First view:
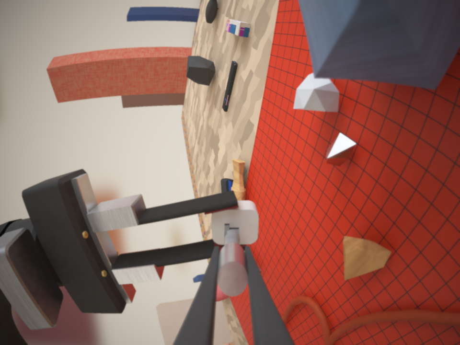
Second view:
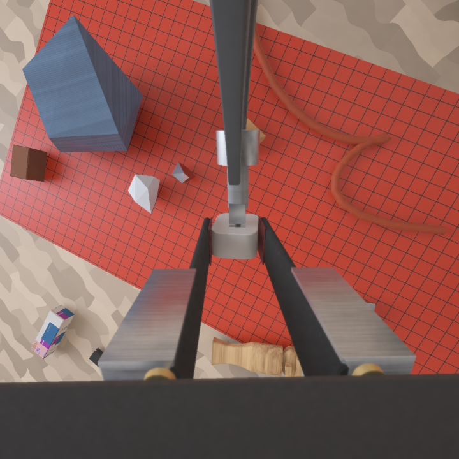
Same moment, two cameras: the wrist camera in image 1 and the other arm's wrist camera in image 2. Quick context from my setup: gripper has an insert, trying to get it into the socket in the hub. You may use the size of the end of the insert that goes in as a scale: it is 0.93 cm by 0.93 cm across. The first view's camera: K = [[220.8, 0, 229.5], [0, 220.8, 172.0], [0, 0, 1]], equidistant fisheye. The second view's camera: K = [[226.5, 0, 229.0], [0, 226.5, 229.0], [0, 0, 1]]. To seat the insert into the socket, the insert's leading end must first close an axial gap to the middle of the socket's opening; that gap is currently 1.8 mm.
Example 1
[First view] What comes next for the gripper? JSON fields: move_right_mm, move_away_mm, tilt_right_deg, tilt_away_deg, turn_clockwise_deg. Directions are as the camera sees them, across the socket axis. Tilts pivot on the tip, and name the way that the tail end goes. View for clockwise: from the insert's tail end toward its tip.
{"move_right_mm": 0.0, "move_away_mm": 0.0, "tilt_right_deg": 0, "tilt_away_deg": 0, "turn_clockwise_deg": 0}
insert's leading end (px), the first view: (231, 231)
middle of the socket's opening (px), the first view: (231, 229)
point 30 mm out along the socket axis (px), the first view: (232, 255)
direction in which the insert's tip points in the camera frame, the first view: [0.00, -0.22, 0.98]
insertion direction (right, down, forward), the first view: [0.00, -0.22, 0.98]
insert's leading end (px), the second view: (238, 221)
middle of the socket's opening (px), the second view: (238, 223)
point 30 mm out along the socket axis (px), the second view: (237, 172)
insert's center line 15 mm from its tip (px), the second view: (238, 196)
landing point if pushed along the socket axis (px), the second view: (238, 223)
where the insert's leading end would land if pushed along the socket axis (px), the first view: (231, 229)
